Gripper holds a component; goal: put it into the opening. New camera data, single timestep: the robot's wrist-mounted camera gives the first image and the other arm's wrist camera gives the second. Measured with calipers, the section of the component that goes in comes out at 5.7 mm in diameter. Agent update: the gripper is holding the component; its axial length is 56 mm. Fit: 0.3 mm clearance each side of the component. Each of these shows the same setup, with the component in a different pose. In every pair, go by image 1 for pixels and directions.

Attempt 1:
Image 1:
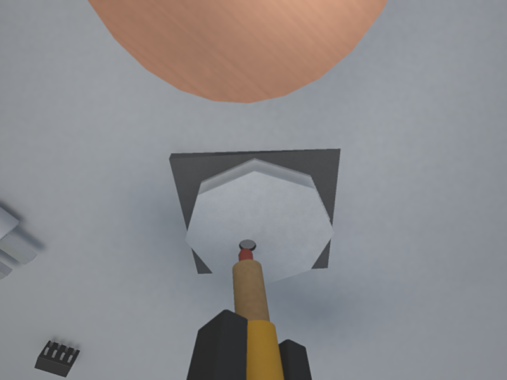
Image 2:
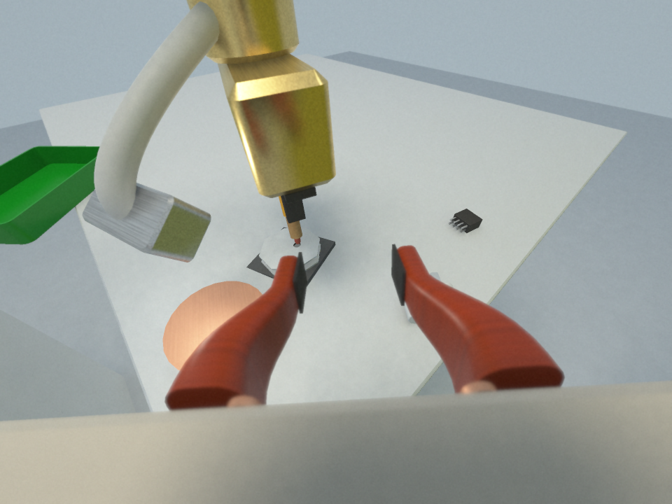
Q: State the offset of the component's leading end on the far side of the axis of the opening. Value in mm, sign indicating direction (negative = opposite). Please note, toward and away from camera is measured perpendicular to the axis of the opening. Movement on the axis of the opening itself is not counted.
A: +1.2
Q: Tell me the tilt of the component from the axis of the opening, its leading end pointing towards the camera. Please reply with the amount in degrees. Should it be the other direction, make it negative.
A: +6.9
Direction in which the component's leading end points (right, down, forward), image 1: [-0.11, -0.64, 0.76]

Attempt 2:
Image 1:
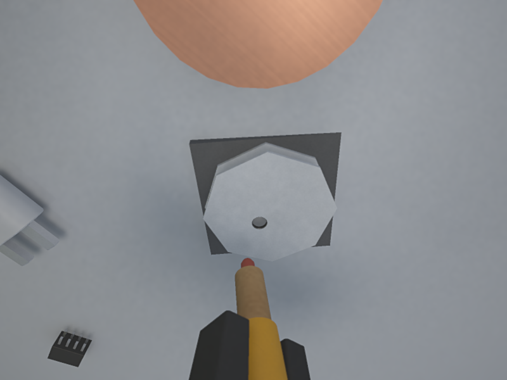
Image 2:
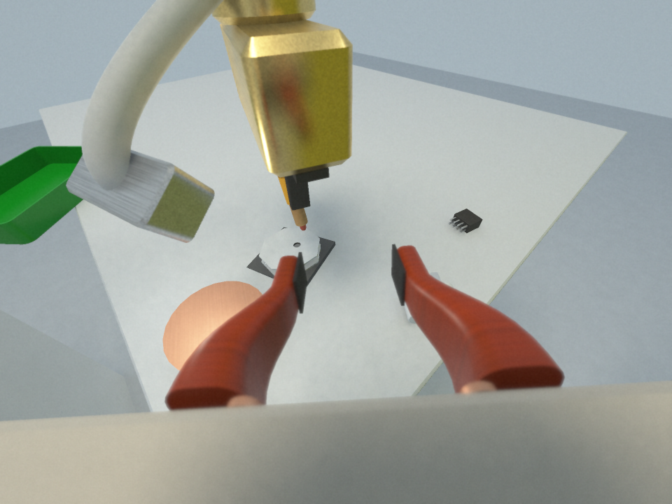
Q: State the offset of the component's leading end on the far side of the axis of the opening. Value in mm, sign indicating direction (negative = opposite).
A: +7.2
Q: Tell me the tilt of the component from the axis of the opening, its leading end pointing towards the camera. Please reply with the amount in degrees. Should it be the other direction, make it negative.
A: -1.6
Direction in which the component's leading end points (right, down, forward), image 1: [-0.11, -0.50, 0.86]

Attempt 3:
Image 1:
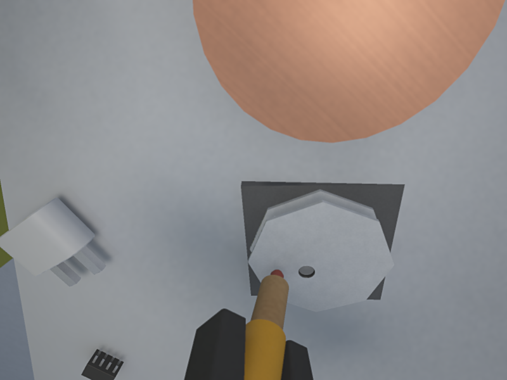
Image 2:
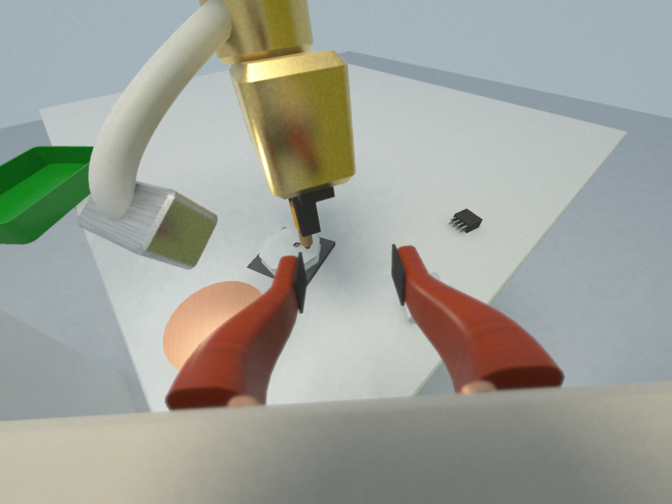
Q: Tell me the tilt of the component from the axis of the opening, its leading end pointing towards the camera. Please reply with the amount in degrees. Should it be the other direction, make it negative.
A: -6.1
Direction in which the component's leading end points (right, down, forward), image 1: [0.21, -0.39, 0.90]
